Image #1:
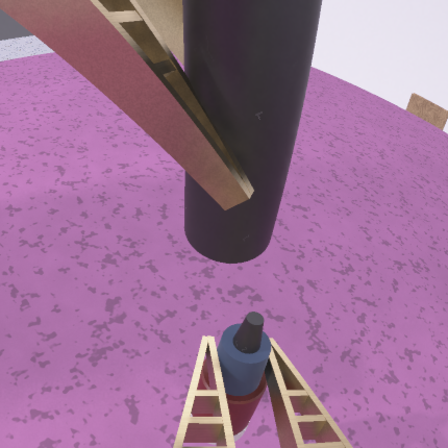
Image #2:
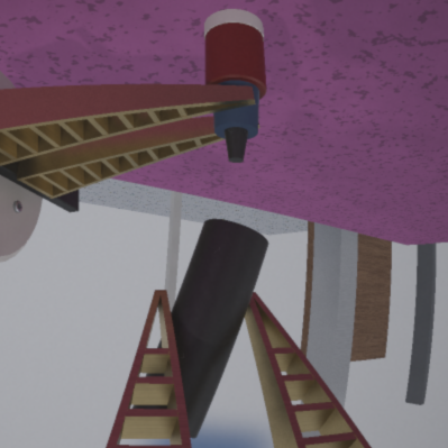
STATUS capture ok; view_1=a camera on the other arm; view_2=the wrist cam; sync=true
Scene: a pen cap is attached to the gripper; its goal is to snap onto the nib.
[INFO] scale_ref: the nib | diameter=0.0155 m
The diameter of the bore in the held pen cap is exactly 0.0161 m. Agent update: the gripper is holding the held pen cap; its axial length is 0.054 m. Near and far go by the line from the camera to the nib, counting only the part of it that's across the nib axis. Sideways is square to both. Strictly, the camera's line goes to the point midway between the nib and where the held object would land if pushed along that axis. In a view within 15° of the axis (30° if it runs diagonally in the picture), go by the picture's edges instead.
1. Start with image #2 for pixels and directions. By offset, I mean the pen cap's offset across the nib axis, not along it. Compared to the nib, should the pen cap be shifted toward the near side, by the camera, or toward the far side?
Toward the far side, 11.7 mm.
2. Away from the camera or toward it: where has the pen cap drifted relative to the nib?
Toward it
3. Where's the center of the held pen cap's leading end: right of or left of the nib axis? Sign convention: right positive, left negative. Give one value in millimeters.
0.7
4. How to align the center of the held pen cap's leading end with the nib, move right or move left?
left
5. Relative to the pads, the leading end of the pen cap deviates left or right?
right
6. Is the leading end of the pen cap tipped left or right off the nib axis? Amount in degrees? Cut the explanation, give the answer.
15° right
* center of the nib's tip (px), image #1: (255, 318)
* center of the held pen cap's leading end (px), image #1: (228, 228)
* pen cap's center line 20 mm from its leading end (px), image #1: (237, 156)
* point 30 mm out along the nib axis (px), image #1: (287, 219)
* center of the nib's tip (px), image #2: (236, 160)
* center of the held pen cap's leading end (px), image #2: (236, 232)
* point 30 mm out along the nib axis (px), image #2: (232, 257)
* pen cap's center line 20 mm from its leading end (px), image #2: (212, 302)
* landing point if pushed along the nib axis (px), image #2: (238, 146)
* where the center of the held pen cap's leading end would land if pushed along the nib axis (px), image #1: (209, 310)
